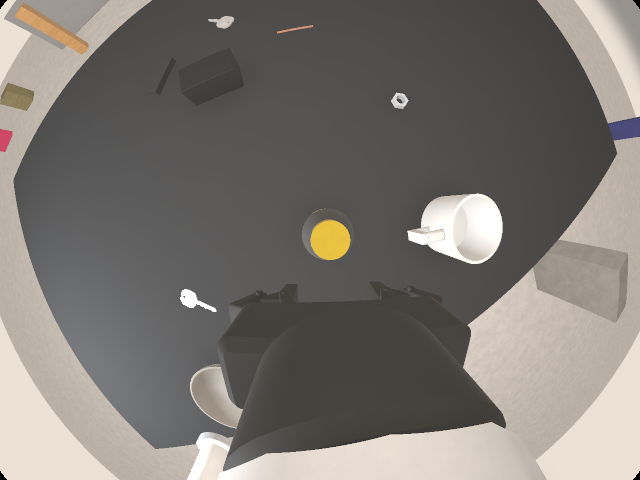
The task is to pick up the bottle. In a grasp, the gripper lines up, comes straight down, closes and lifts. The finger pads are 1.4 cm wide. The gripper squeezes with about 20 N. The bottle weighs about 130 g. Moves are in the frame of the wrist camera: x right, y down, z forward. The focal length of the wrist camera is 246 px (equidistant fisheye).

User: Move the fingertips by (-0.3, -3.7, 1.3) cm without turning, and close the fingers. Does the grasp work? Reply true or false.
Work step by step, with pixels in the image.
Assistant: Open fingertips: (294, 239) and (361, 237)
Their height above the table: 13.2 cm
Way in: clear.
The fingers overlap it by 0.3 cm from their tips.
Width at the pads: 2.7 cm
Once gripped, the pads press on it head-on.
Weight: about 130 g
Center of mass: (326, 231), 0.1 cm horizontally from the middle of where it's gripped
The pads can hold that.
Answer: true

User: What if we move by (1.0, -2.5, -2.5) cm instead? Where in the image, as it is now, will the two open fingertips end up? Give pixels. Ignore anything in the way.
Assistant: (310, 259) and (393, 257)

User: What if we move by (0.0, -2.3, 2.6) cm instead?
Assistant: (300, 258) and (362, 256)

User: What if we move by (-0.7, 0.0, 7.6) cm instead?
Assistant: (298, 277) and (347, 276)

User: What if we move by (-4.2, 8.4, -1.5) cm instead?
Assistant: (242, 403) and (307, 407)

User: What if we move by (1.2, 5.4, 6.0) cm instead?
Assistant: (316, 335) and (366, 333)

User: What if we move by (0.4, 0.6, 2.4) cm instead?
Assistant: (306, 295) and (367, 293)

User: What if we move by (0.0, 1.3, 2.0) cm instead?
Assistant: (300, 305) and (362, 303)

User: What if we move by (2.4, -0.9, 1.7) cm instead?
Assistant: (332, 277) and (394, 275)
